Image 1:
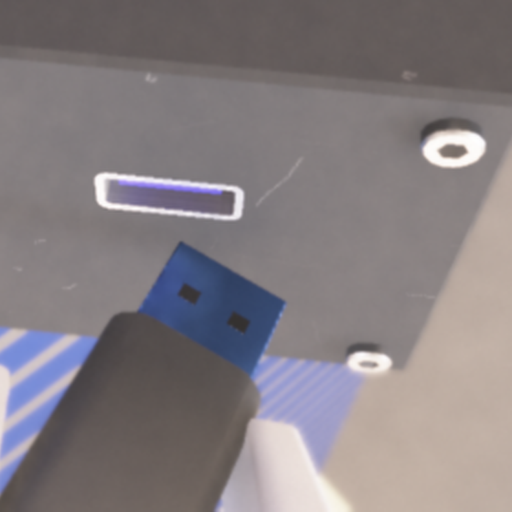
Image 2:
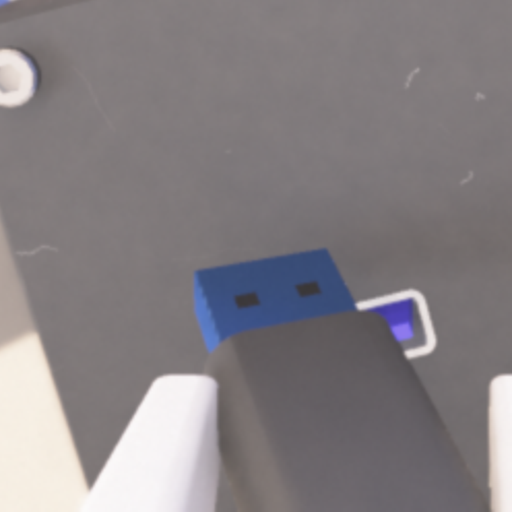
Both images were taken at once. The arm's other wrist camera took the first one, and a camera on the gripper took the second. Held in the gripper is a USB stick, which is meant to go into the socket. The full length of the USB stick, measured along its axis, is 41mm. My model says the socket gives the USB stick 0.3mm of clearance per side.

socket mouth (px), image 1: (169, 196)
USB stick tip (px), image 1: (226, 283)
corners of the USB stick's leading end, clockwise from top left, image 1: (181, 238), (288, 300), (271, 327), (166, 266)
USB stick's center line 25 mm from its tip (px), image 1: (120, 482)
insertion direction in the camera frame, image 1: [0.10, -0.80, 0.58]
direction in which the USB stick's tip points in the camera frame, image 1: [0.37, -0.50, 0.79]
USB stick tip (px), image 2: (261, 278)
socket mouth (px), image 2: (357, 336)
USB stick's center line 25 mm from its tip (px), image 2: (346, 476)
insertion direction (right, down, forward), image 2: [0.00, -0.15, 0.99]
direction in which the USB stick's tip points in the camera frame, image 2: [-0.36, -0.39, 0.85]
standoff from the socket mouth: 4.0 mm
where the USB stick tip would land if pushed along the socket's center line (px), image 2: (267, 263)
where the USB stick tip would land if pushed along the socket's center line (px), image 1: (229, 247)
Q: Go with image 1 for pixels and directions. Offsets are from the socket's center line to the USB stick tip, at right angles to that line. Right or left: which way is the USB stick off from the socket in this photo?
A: It's off to the right.
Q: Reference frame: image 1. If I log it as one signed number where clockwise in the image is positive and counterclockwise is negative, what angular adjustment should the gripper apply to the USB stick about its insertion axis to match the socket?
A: -15°
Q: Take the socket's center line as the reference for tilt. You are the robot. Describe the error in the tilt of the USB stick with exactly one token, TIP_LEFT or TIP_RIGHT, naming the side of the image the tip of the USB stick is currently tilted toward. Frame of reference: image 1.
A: TIP_RIGHT
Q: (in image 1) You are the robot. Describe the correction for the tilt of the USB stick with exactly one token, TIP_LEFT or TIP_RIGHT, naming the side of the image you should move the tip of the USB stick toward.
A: TIP_LEFT
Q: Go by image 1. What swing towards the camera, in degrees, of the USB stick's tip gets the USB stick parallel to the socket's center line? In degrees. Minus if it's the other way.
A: 20
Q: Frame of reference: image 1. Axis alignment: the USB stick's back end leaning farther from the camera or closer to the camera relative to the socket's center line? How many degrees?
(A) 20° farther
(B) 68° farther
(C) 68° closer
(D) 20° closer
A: D
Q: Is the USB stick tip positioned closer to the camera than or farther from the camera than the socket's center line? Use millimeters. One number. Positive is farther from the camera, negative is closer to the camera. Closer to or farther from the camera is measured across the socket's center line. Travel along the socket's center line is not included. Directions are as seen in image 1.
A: 8.8
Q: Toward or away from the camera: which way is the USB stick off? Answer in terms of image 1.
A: Away from the camera
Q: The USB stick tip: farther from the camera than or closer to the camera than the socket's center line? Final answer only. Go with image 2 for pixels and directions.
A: closer
